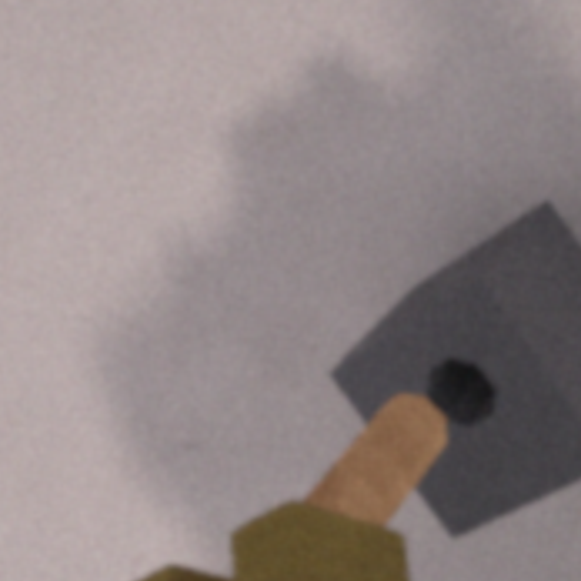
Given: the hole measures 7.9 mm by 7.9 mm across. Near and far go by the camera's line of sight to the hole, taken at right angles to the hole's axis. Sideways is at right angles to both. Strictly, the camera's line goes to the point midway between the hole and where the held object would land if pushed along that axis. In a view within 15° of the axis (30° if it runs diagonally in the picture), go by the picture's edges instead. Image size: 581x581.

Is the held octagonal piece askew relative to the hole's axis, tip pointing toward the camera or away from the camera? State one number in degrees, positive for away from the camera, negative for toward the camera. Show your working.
If it were straight, the held octagonal piece would be seen about 37° from end-on
It's seen about 37° from end-on
Its tail end leans 37 - 37 = 0°
Final answer: 0
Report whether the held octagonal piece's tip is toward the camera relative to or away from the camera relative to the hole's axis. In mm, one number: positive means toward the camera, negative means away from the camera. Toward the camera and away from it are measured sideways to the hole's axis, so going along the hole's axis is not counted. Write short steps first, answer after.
Tip at (414, 425), hole at (460, 393)
Gap along the axis ≈ 10.2 mm
Pushed straight in, it lands at (449, 380)
Its miss has a component of 2.7 px toward the camera
Scale that way ≈ 7.57 px/mm
Offset = 2.7 / 7.57 = 0.4 mm
Final answer: 0.4
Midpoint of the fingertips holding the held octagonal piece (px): (257, 562)
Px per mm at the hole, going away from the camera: 7.6
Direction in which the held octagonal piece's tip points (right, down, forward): [0.48, -0.46, 0.75]
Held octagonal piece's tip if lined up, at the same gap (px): (426, 437)
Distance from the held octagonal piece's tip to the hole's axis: 1.8 mm
